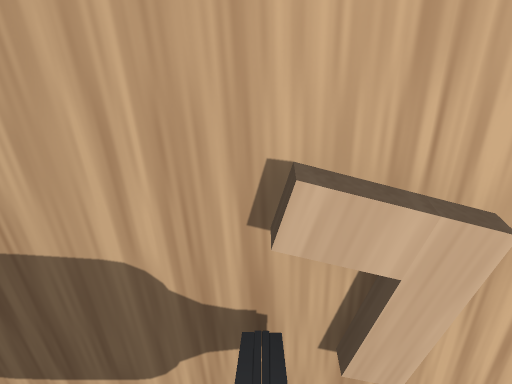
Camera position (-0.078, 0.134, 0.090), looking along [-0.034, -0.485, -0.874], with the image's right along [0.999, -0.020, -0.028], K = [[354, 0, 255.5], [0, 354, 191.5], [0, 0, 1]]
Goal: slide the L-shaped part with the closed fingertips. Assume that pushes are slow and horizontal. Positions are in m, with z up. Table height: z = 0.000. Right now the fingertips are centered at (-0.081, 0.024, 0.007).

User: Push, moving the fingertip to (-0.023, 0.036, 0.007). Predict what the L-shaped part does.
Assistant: It slides, and turns counterclockwise by about 40° (seen from above).
